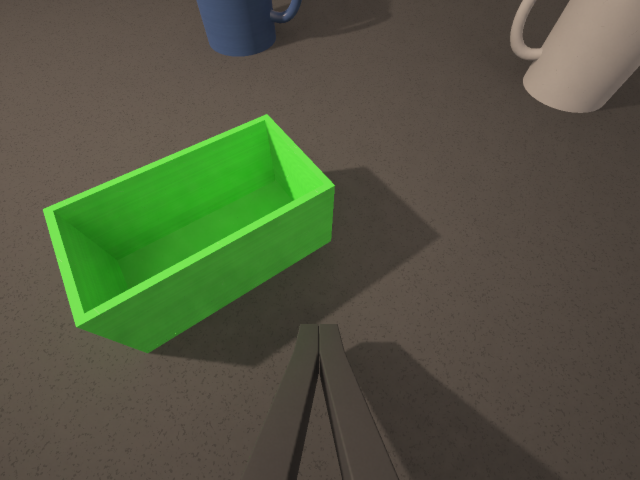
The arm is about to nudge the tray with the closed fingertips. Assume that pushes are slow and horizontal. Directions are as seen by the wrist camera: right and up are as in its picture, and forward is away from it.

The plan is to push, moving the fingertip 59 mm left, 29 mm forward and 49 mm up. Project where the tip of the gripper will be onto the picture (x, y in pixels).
(223, 241)

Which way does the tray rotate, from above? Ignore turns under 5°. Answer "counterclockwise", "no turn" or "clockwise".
no turn

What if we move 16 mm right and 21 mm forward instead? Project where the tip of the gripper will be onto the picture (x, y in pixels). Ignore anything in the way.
(346, 324)

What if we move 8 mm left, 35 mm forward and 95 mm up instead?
(307, 168)

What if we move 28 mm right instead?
(373, 335)

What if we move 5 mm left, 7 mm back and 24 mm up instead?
(309, 292)
